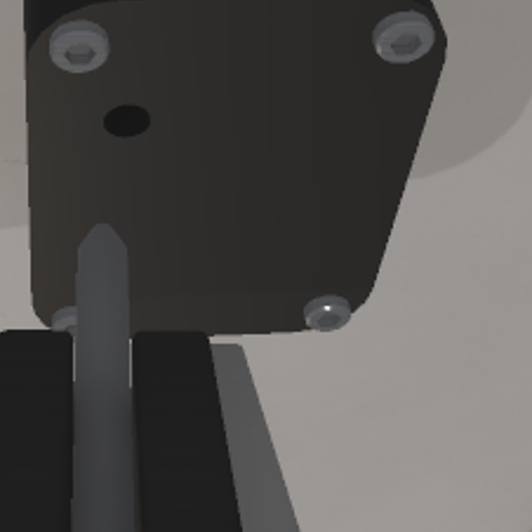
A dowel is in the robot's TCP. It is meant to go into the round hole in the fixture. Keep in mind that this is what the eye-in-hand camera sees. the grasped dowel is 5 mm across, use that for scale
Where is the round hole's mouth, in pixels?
(127, 121)
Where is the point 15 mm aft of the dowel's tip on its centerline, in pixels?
(102, 354)
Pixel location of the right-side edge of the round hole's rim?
(151, 118)
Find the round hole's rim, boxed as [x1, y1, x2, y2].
[103, 104, 151, 137]
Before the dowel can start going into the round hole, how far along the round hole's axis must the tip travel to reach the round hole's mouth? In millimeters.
11.6 mm
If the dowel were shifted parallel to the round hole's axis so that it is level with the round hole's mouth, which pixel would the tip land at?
(95, 142)
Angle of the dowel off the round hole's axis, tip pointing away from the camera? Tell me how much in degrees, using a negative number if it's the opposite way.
7
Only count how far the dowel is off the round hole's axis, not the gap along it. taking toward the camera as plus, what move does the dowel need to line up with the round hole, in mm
+3.0 mm
